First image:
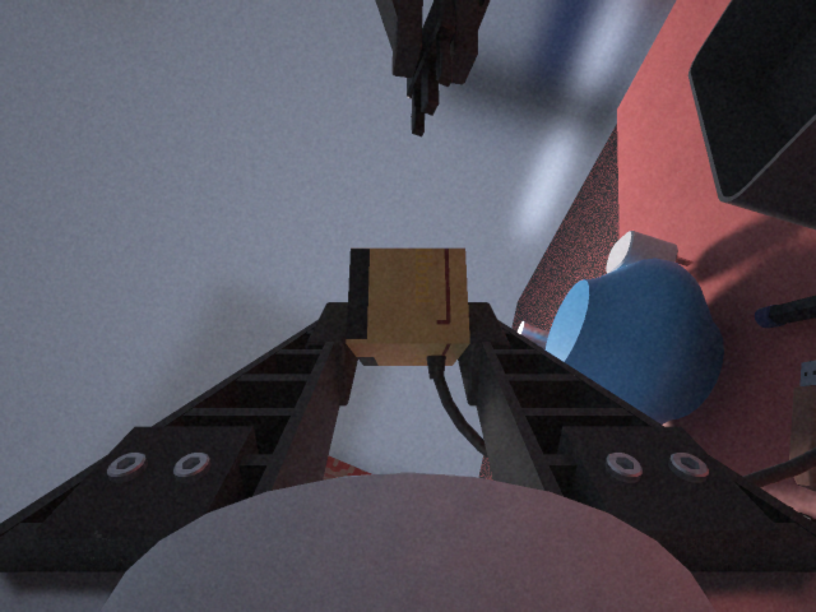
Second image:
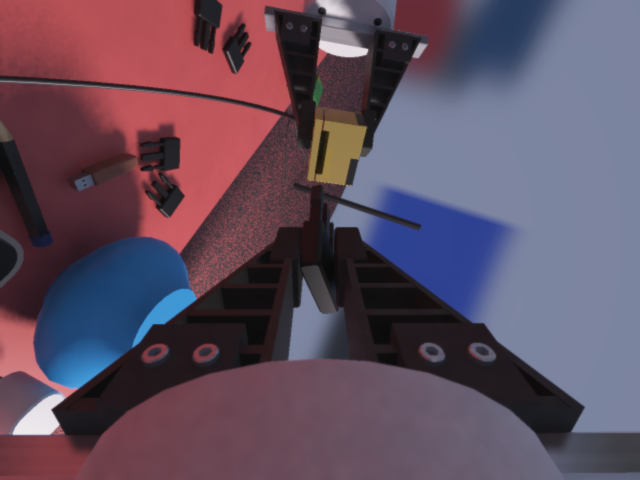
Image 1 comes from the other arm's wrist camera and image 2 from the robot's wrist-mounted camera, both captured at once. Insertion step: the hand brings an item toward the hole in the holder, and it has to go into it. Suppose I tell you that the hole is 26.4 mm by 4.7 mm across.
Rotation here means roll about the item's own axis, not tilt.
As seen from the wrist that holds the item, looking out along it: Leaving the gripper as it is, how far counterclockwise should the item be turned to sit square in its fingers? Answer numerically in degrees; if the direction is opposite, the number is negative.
-14
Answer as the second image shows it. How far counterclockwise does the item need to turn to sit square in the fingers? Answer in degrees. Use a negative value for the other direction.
-14
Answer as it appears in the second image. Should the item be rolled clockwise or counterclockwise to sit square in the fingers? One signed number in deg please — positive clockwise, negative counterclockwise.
14
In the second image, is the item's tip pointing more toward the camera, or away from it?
Away
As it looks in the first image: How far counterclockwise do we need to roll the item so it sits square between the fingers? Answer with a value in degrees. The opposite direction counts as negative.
14
